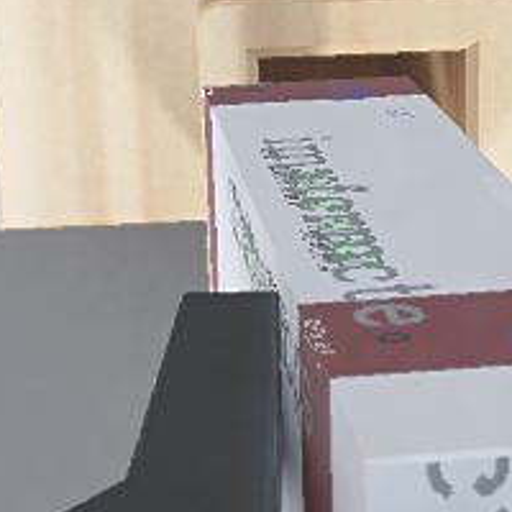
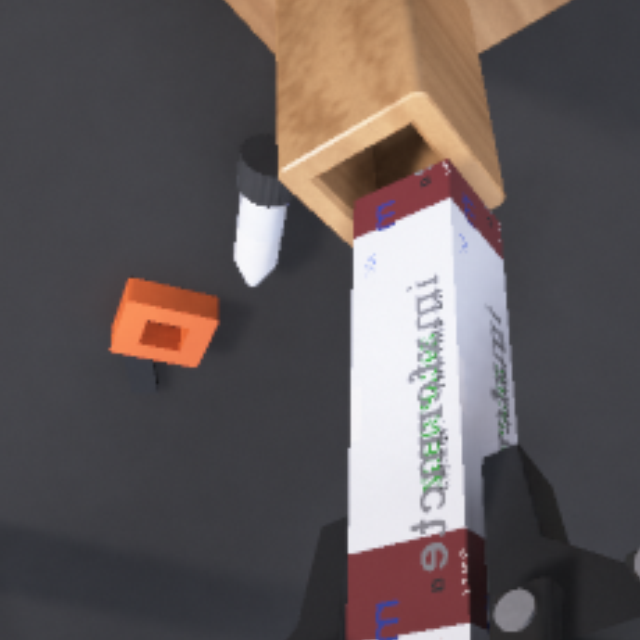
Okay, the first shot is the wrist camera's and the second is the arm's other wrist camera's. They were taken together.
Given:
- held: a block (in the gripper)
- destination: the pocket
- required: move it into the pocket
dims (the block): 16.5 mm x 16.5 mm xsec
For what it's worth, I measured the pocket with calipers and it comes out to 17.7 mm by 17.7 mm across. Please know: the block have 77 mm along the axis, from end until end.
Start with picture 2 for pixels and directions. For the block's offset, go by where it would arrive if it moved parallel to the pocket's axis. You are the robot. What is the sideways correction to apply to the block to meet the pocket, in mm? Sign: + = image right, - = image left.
-4.8 mm
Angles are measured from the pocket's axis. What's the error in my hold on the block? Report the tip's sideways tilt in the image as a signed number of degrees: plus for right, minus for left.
4.2°
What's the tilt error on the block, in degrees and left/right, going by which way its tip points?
4.2° right
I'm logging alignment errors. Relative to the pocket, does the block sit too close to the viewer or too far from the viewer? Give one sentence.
It sits too close to the viewer.
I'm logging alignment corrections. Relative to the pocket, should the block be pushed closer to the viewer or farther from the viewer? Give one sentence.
It should be pushed farther from the viewer.
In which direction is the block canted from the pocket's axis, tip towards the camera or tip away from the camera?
Towards
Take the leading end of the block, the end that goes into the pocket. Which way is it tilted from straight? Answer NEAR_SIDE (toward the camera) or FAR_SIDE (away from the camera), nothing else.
NEAR_SIDE
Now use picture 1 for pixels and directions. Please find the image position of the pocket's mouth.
(365, 158)
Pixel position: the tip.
(307, 180)
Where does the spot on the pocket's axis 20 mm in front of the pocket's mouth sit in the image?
(387, 221)
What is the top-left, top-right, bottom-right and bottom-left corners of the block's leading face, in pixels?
(202, 85), (406, 75), (407, 270), (211, 283)
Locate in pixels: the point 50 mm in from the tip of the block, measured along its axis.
(430, 397)
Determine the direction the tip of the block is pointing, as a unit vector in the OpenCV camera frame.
[-0.14, -0.33, 0.93]
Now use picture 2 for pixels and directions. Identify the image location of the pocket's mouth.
(395, 189)
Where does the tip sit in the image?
(428, 211)
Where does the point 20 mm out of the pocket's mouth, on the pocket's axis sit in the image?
(405, 286)
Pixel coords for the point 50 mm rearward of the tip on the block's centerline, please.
(438, 510)
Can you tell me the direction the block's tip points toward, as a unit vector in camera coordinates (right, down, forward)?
[-0.03, -0.90, 0.44]
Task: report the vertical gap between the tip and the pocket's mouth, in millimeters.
7.7 mm
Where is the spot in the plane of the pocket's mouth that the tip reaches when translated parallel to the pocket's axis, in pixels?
(424, 175)
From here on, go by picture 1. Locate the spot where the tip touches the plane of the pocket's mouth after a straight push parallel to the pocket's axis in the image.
(302, 158)
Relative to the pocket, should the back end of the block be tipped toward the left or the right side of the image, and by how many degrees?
Toward the left side, 4.8 degrees
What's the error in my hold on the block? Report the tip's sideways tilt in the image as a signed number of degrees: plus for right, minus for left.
-4.8°
